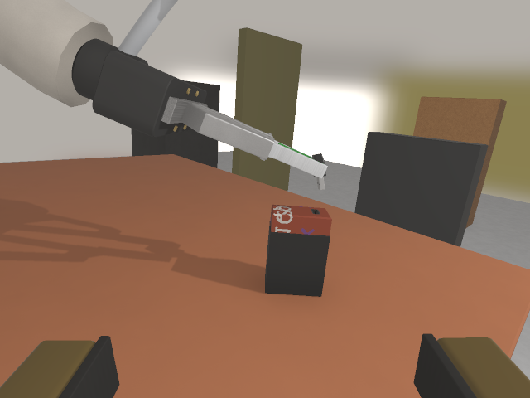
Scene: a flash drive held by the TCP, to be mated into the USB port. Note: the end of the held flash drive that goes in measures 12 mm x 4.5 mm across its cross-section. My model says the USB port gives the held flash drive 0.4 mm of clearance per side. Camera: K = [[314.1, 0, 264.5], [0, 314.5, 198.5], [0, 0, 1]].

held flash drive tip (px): [321, 189]
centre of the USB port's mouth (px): [315, 211]
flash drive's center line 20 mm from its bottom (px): [318, 167]
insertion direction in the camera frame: [-0.08, 0.96, 0.28]
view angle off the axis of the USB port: 72 degrees
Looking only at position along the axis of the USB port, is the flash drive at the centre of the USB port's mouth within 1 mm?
no
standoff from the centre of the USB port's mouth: 22.0 mm
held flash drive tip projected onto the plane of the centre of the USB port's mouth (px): [318, 211]
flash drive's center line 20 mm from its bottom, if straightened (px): [324, 168]
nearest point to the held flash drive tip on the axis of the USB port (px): [318, 189]
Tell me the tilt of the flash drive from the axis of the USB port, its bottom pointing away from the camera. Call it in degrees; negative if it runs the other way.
-8
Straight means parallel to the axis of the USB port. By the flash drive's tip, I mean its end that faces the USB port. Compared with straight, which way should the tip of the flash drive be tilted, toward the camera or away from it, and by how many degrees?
Away from the camera, 8°
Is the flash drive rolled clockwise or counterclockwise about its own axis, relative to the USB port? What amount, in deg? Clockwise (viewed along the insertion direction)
Unclear from this view: somewhere between 24 degrees clockwise and 12 degrees counterclockwise. A closer look or another angle would help.
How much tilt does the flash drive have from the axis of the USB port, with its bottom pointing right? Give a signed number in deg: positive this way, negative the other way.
15
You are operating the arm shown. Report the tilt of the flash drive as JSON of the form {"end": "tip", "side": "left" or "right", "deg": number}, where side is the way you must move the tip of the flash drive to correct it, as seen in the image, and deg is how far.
{"end": "tip", "side": "left", "deg": 15}
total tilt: 17 degrees
